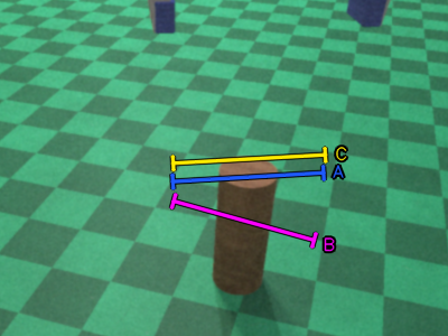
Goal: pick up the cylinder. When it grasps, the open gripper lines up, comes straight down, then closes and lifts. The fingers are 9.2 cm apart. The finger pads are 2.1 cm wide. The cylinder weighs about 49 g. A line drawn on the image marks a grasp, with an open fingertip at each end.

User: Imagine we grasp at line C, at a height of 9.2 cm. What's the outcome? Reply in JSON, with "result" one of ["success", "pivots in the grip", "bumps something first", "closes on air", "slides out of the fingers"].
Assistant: {"result": "closes on air"}
